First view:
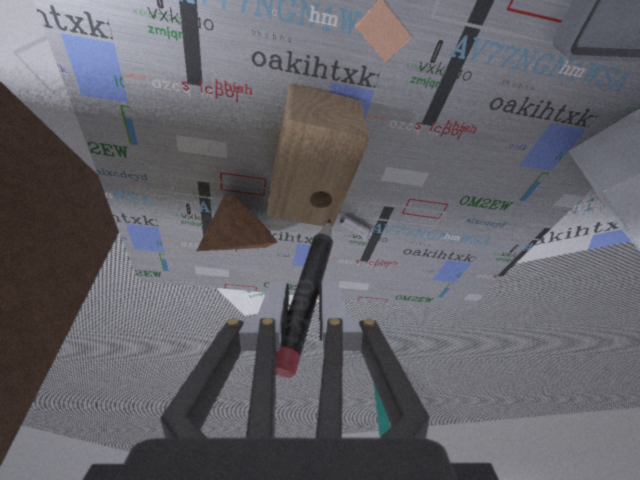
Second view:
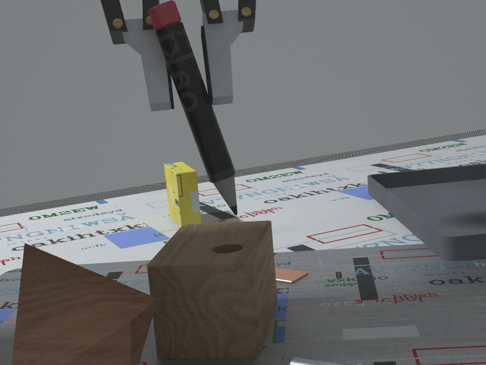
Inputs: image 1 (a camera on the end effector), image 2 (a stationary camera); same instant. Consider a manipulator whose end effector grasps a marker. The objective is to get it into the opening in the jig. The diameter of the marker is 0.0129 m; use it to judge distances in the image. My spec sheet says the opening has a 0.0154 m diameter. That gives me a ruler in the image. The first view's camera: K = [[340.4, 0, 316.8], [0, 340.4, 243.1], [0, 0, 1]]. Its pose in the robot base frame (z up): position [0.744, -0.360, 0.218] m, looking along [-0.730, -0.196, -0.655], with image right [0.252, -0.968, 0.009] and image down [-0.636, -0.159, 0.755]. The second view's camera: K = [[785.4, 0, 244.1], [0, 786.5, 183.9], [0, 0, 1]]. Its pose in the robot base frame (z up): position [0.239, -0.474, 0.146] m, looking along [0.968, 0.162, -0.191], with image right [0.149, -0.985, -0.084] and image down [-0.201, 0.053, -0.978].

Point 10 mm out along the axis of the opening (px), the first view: [321, 210]
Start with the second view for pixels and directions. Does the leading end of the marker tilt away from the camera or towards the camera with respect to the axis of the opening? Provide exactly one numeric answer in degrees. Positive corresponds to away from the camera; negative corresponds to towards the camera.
0.7
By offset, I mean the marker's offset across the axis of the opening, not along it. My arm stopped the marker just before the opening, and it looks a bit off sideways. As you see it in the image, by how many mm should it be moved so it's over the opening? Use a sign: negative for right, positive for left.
+5.7 mm
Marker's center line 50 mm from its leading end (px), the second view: [200, 114]
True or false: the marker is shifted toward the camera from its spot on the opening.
True
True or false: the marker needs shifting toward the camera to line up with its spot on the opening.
False
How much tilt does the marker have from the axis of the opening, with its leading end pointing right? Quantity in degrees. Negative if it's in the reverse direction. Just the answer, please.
14.3
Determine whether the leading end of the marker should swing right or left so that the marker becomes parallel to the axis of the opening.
Left
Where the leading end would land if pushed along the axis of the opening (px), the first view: [329, 202]
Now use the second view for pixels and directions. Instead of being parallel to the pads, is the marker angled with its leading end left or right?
Right
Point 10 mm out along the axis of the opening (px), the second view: [225, 228]
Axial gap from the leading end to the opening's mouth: 16.7 mm
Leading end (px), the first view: [329, 219]
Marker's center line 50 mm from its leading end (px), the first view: [310, 281]
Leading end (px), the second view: [236, 214]
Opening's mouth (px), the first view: [320, 199]
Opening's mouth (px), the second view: [227, 248]
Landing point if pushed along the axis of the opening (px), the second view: [239, 248]
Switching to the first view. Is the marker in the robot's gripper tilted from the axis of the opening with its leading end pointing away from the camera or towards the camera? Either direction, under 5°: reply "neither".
neither
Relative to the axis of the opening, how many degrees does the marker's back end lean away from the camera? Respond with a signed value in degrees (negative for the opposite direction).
-0.9
